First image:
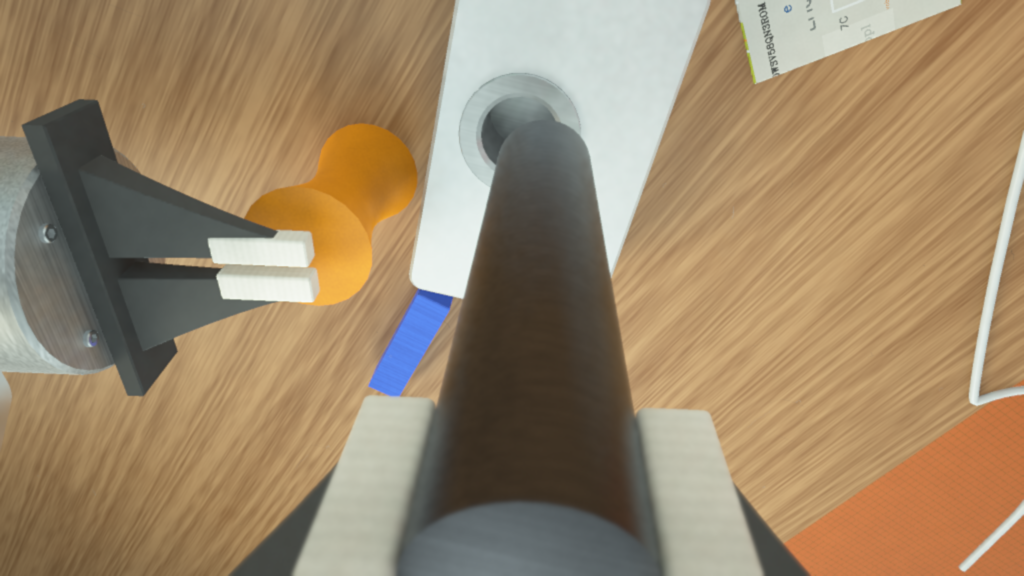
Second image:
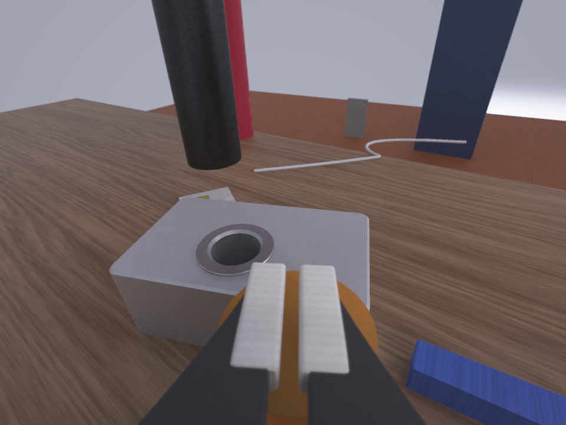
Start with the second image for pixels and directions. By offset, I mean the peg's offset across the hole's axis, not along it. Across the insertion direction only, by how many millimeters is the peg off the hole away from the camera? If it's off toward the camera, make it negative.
+9.3 mm
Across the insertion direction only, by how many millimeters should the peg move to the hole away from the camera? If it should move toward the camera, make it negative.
-9.3 mm
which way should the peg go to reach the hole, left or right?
right
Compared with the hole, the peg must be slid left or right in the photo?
Right
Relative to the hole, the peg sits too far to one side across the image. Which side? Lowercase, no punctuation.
left
